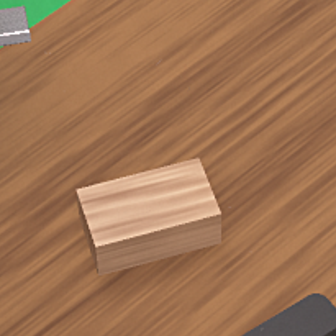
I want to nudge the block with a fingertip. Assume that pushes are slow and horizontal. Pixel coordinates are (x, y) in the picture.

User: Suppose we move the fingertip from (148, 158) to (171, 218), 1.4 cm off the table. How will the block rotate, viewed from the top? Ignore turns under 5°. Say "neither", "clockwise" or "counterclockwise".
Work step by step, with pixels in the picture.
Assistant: In the picture, it goes mostly down.
The center of mass is at (149, 216).
The push's line passes right of the center of mass.
Pushing down, right of the center of mass, turns it clockwise.
Answer: clockwise
